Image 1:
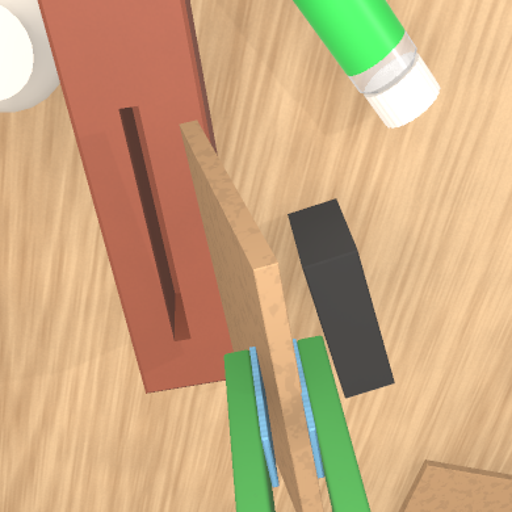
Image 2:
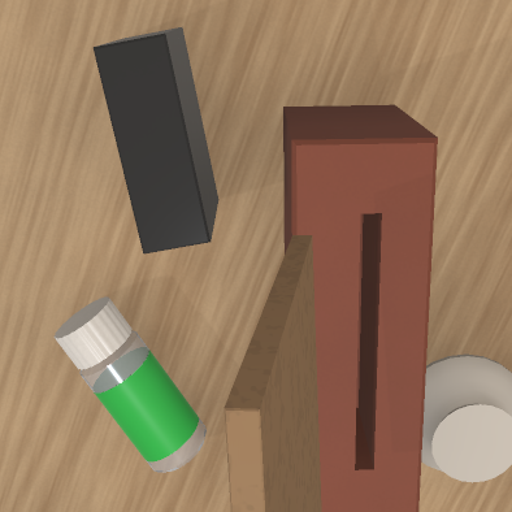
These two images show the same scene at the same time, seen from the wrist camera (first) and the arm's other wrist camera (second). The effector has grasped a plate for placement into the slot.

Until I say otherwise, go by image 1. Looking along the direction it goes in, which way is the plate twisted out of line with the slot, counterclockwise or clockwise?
It's twisted 2° counterclockwise out of line.
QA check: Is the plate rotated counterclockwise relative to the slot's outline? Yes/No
Yes
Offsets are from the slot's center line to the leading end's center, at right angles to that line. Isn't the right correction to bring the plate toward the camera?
No
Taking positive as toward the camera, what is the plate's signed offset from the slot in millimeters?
+2.6 mm
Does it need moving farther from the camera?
Yes.
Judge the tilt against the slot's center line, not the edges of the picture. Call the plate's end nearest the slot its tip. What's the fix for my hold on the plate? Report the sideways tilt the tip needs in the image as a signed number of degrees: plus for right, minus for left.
9°
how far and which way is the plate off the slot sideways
15.2 mm right
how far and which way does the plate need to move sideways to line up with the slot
15.2 mm left
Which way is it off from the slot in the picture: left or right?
Right
